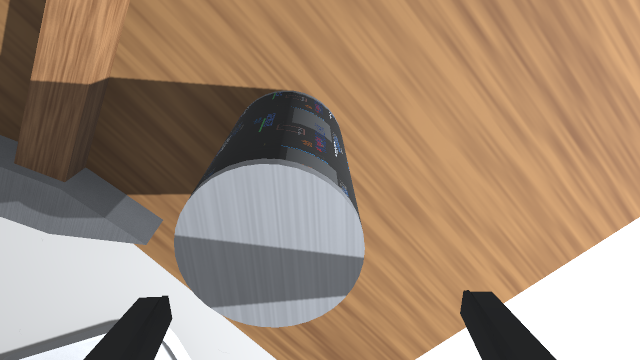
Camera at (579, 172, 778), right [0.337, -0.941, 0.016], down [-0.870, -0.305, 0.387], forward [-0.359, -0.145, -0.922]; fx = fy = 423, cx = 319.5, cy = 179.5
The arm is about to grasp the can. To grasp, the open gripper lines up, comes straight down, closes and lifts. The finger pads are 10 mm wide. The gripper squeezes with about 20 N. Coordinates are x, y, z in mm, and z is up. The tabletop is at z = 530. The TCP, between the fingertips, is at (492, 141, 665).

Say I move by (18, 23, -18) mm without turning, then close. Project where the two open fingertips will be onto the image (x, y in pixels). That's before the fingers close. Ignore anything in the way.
(132, 215) and (408, 211)

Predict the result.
It's held firmly, and lifts cleanly.

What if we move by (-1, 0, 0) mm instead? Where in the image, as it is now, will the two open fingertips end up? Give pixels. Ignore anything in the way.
(170, 309) and (459, 304)

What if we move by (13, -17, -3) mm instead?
(233, 283) and (522, 278)

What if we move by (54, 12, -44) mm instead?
(205, 112) and (460, 109)

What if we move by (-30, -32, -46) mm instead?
(255, 307) and (460, 304)

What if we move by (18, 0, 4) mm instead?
(178, 271) and (492, 266)

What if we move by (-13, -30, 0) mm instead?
(247, 357) and (519, 352)

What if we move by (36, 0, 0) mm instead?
(195, 215) and (515, 211)
